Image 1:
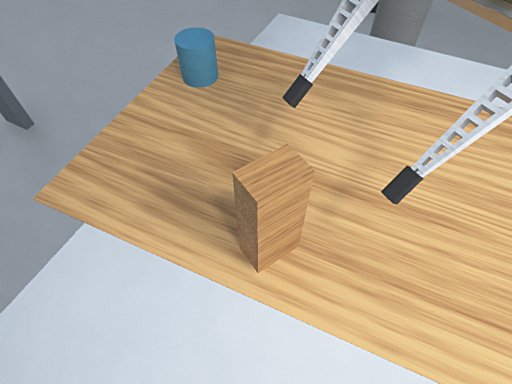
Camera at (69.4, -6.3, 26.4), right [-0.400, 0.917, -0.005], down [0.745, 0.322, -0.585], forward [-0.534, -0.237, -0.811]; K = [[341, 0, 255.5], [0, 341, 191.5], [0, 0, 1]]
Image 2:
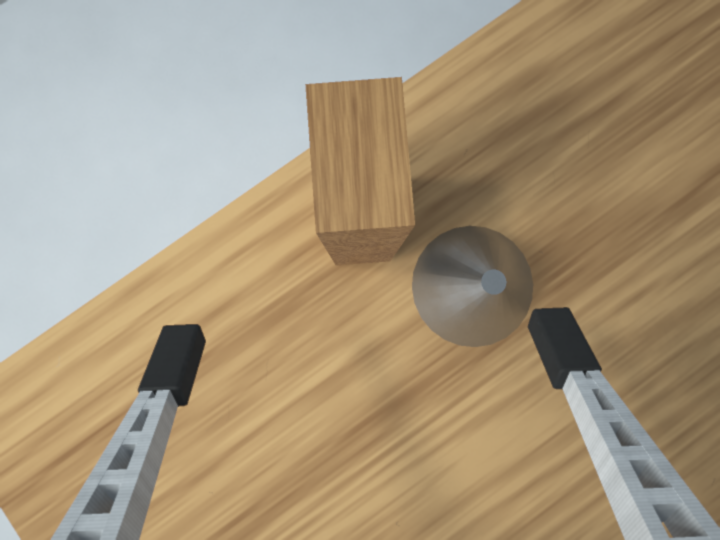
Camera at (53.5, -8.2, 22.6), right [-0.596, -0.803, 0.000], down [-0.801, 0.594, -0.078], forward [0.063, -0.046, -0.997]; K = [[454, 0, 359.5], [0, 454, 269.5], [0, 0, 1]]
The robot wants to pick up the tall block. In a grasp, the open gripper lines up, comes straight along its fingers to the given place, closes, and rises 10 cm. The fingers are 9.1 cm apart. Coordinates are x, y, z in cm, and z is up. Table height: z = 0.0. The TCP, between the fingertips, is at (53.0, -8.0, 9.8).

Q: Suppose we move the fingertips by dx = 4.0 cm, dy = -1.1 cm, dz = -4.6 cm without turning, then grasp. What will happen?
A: It's held firmly, and lifts cleanly.
